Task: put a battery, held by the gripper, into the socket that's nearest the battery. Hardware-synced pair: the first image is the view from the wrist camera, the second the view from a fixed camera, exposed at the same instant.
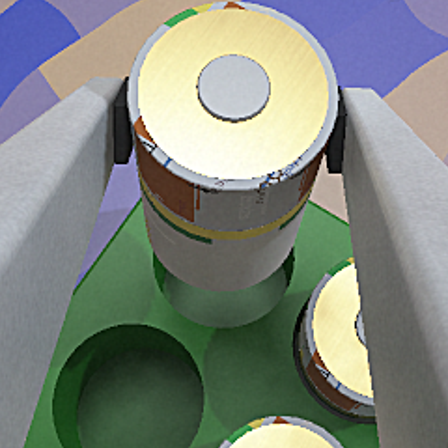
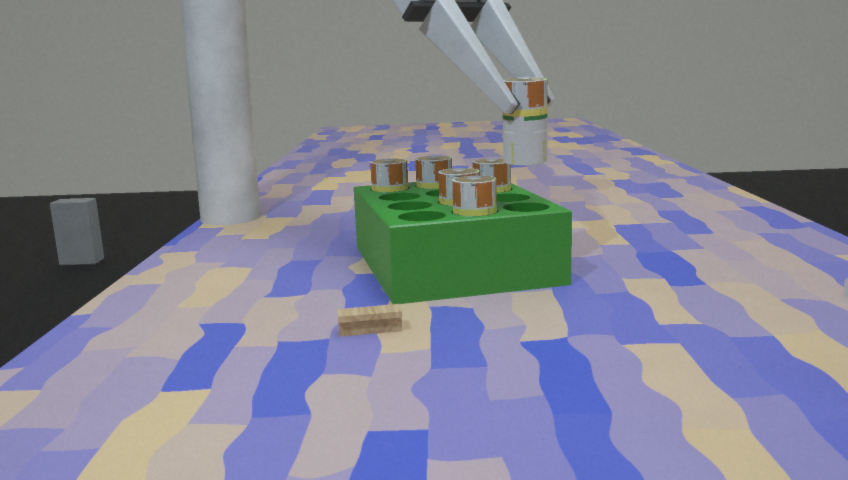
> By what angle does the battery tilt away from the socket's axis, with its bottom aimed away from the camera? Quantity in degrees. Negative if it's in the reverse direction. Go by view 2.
3
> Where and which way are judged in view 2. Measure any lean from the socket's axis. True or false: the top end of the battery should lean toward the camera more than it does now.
False
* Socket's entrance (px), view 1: [223, 256]
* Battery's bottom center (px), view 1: [221, 216]
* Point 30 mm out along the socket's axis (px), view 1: [222, 221]
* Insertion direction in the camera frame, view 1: [-0.01, 0.42, 0.91]
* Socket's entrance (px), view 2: [526, 207]
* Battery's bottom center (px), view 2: [525, 161]
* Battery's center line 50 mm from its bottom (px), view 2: [524, 94]
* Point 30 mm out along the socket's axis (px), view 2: [526, 168]
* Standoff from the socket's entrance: 35.3 mm
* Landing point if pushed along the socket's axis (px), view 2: [525, 206]
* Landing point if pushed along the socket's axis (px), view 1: [223, 258]
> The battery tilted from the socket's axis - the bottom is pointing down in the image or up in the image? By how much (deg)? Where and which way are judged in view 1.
Down, 1 degree
